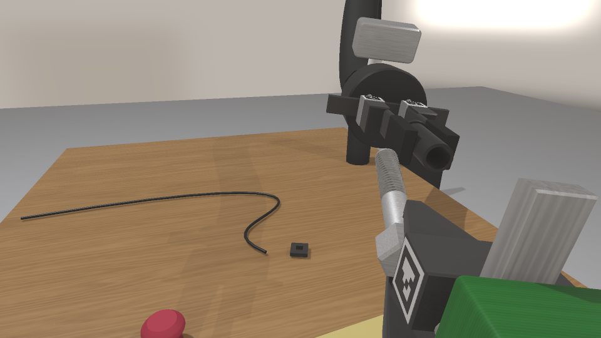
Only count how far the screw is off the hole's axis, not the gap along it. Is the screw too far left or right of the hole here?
left
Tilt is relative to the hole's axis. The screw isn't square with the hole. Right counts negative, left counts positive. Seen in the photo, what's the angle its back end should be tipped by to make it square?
-5°
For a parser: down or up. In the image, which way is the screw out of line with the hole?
up
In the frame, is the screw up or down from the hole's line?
It's up from the line in the frame.
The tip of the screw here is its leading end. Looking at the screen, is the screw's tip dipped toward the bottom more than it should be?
No
